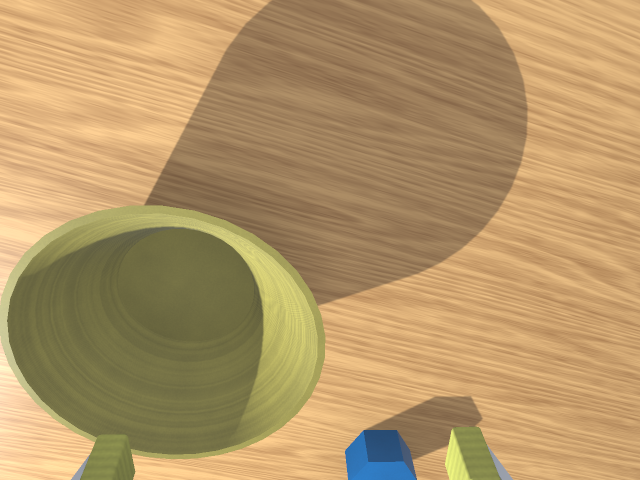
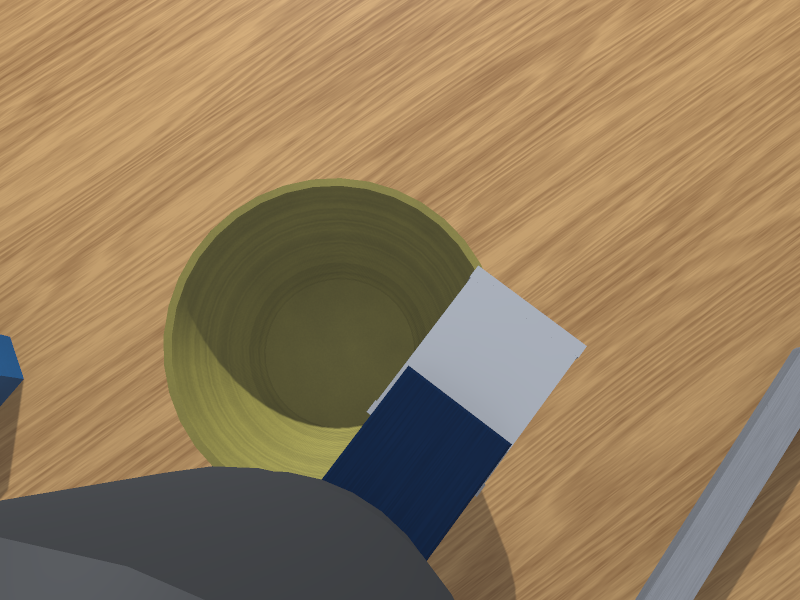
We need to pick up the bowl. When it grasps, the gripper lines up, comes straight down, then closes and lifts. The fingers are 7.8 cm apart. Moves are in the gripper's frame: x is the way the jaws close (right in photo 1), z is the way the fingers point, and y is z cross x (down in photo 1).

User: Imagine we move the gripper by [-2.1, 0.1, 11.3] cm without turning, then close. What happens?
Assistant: It swings in the fingers, since they grip too far from its center of mass.
